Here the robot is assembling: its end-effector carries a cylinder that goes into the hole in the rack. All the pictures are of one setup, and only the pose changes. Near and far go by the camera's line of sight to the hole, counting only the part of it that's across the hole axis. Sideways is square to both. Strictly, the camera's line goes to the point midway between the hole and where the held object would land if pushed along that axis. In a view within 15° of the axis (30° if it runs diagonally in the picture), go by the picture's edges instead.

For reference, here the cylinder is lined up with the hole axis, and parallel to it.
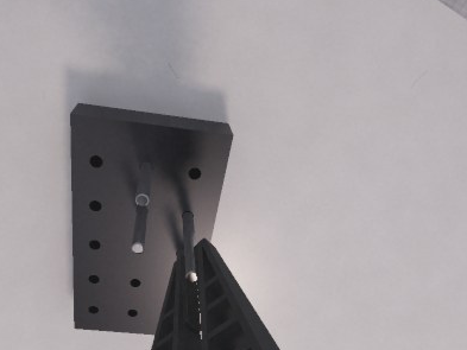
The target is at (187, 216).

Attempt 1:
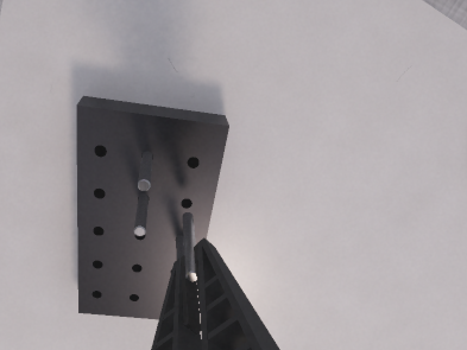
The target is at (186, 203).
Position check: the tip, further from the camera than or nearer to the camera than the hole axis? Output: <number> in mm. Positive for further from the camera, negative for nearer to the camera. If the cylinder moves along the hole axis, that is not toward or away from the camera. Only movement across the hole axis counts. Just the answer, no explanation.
0.0
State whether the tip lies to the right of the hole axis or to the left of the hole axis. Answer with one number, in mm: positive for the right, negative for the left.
0.0
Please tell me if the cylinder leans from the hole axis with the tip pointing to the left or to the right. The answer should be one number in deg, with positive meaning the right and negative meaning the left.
0
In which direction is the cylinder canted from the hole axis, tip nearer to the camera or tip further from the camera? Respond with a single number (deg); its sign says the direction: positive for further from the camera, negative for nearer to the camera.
0
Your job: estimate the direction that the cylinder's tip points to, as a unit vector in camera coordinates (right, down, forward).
[-0.03, -0.57, 0.82]

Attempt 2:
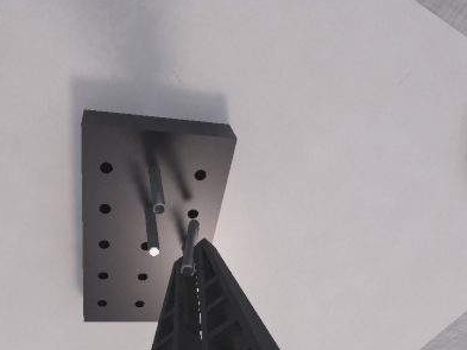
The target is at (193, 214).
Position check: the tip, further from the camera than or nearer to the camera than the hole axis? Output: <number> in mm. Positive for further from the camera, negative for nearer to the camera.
-0.9
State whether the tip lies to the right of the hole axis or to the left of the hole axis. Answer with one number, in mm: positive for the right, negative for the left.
-0.6
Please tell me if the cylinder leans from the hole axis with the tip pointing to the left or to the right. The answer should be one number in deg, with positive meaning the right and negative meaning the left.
+8
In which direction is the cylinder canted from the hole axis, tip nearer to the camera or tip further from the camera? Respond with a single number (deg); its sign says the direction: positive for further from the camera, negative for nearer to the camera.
+15
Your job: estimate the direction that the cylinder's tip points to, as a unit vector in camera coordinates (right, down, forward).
[0.08, -0.45, 0.89]

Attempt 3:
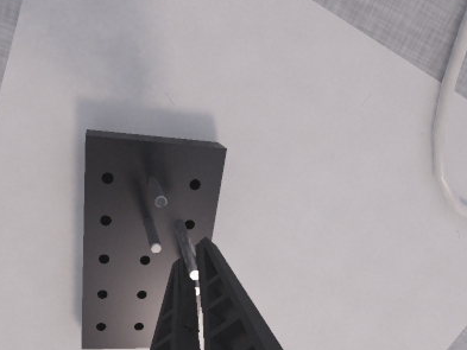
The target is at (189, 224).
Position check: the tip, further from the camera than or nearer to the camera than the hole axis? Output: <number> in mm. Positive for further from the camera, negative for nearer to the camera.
-9.2
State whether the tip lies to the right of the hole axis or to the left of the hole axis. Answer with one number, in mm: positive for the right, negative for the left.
-3.8
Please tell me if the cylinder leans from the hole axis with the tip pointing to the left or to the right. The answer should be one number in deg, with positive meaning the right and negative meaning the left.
+3
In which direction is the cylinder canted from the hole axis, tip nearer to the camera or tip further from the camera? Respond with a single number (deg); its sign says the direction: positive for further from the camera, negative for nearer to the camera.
-1
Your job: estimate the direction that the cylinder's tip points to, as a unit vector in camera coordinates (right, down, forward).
[-0.14, -0.48, 0.86]
